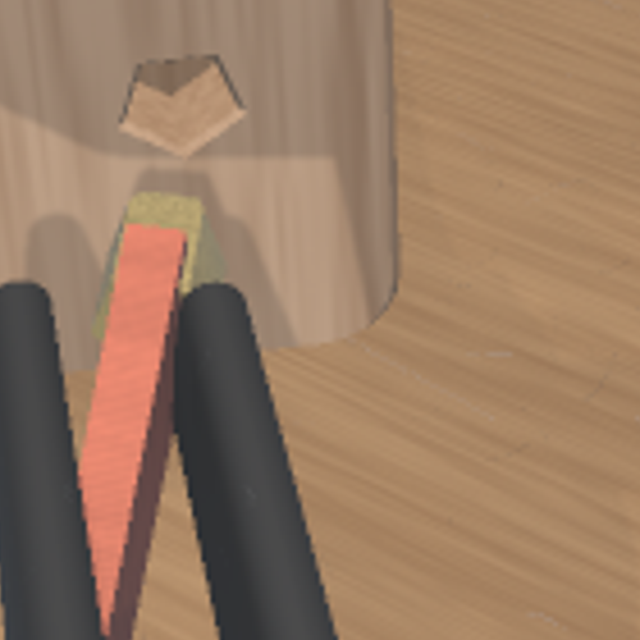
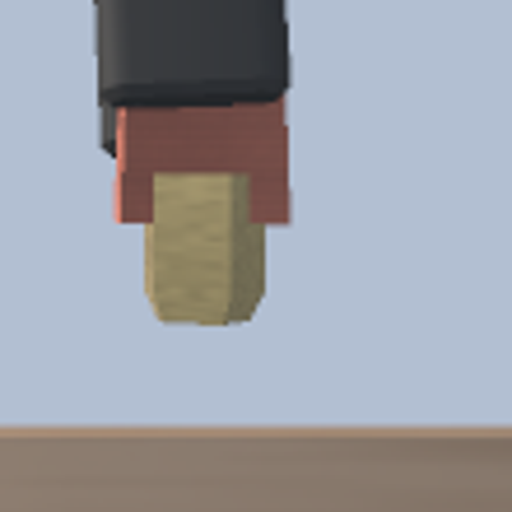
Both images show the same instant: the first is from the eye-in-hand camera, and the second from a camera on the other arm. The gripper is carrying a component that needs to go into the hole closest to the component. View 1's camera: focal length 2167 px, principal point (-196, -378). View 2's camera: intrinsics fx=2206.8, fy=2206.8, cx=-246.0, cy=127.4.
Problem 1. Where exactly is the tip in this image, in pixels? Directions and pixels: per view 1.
(170, 224)

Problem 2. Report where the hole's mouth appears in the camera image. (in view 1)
(181, 103)

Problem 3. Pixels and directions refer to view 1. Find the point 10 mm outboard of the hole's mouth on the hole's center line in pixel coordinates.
(207, 205)

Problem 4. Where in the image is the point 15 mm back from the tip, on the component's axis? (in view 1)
(135, 404)

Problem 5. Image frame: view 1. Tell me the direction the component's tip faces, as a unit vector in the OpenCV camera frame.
[0.28, -0.45, 0.85]

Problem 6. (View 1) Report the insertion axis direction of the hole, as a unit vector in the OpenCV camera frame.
[-0.01, -0.43, 0.90]

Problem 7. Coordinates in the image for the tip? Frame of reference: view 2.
(200, 320)

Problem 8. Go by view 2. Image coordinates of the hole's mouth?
(170, 479)

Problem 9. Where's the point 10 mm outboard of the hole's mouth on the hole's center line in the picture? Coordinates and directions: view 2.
(162, 315)

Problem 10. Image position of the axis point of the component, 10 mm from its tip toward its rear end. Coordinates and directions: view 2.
(201, 154)

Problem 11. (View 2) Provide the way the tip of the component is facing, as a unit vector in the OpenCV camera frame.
[0.00, 1.00, 0.01]

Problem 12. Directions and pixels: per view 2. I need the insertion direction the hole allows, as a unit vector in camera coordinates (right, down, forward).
[0.00, 0.96, -0.28]

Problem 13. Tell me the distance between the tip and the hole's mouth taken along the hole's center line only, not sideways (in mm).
9.2

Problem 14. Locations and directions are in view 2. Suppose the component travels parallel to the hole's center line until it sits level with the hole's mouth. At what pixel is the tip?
(209, 474)

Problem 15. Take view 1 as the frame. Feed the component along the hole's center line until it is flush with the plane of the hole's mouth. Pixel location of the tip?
(148, 130)

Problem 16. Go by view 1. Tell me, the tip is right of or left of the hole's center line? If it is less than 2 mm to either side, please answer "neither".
left

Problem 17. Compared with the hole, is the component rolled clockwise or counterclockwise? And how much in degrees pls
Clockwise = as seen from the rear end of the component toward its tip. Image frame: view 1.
3 degrees clockwise

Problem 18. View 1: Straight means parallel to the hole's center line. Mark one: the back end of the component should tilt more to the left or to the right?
right

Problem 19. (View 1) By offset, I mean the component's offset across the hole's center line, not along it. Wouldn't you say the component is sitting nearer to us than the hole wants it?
No

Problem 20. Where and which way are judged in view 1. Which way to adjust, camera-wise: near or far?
Near.
